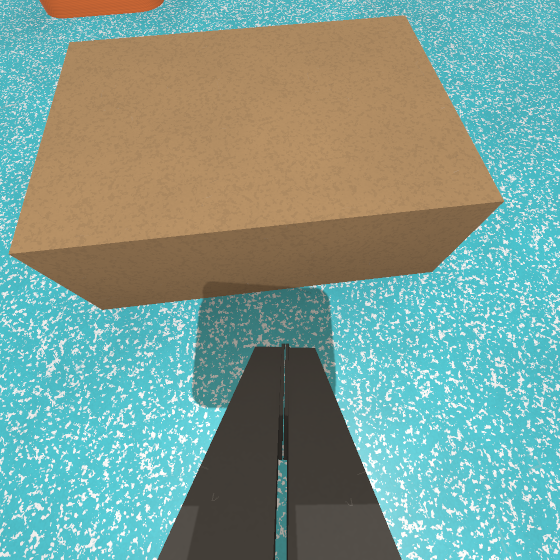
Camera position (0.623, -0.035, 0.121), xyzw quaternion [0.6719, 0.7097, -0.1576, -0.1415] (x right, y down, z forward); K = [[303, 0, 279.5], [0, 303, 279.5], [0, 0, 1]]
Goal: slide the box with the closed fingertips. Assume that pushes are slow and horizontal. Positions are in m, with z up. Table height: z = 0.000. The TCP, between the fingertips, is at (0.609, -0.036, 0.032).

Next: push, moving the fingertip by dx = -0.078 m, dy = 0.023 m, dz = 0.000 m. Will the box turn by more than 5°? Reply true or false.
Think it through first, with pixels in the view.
The push goes from (284, 363) to (353, 162).
In the view, it goes mostly up.
The center of mass is at (256, 160). Projected to the push's height, it's at (254, 145).
The push's line passes right of the center of mass.
Pushing up, right of the center of mass, turns it counterclockwise.
Answer: true

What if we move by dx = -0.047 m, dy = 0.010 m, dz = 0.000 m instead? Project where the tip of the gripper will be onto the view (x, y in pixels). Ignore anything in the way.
(319, 228)

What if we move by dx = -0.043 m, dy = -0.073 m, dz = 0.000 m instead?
(85, 226)

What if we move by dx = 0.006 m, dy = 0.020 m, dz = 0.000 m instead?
(357, 391)

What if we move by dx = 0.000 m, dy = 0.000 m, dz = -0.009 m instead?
(284, 368)
